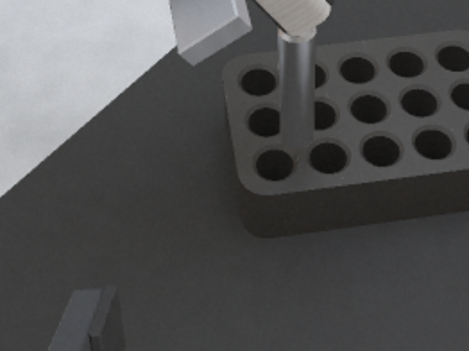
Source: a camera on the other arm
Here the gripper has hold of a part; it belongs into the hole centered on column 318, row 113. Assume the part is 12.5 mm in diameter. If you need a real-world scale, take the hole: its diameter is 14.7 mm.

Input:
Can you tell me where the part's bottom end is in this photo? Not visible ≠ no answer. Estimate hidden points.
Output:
(297, 138)
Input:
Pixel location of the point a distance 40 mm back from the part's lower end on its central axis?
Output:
(297, 56)
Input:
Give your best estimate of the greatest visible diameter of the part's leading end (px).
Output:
26 px
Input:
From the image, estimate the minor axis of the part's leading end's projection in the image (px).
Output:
19 px
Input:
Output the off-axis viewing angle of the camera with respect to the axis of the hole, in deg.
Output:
38 deg
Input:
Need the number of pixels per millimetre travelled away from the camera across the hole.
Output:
2.0
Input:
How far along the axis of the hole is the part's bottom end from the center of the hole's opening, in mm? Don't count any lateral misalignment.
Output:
11.1 mm
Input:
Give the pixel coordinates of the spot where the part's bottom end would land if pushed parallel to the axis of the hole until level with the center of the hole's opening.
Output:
(296, 155)
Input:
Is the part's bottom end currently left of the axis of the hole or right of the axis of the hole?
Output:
left
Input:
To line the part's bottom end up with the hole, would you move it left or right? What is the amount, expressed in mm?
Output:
right, 7.5 mm
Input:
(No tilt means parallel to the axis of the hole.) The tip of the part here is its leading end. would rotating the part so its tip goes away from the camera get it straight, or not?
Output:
yes
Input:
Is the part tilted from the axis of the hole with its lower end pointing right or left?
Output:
right
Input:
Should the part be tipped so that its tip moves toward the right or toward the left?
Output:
Its tip should move toward the left.
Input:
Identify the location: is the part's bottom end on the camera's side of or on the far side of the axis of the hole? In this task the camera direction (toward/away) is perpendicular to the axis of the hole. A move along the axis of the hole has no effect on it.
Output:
camera's side
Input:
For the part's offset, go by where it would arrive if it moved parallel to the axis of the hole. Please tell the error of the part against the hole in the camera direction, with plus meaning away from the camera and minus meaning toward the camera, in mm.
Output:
-21.3 mm
